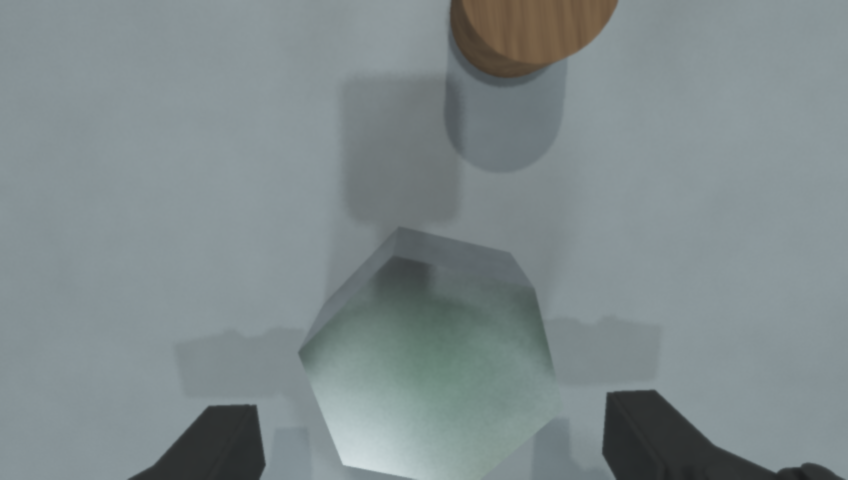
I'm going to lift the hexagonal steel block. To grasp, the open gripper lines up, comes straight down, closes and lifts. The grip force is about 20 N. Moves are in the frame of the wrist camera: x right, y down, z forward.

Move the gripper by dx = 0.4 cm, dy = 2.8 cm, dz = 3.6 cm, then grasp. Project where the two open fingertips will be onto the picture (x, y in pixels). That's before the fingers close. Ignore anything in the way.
[318, 475] and [568, 466]

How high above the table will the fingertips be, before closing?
2.0 cm

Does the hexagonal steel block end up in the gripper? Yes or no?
No

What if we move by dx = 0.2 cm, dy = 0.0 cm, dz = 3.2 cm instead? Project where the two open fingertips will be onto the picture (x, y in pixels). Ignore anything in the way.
[307, 387] and [565, 377]

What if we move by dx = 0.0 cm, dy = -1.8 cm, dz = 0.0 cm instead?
[261, 356] and [603, 343]
